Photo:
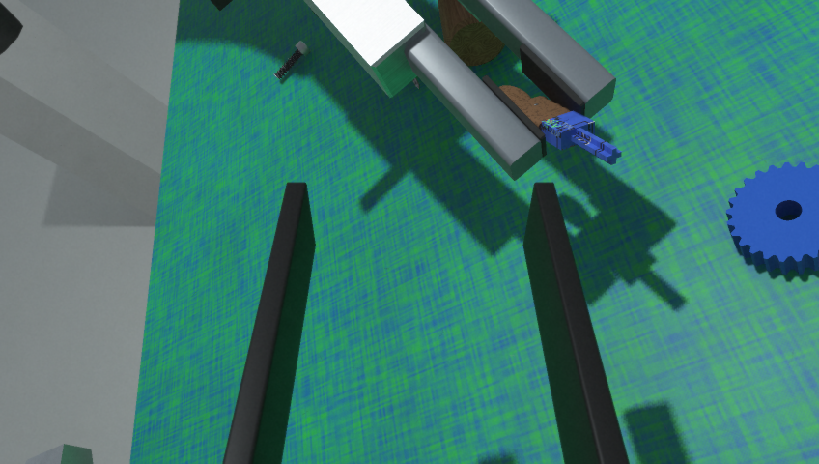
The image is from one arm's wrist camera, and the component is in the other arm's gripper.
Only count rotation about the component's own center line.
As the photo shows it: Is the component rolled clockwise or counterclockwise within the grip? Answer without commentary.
clockwise

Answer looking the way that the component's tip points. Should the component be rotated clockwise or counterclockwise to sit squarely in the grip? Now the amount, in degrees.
25.5° clockwise
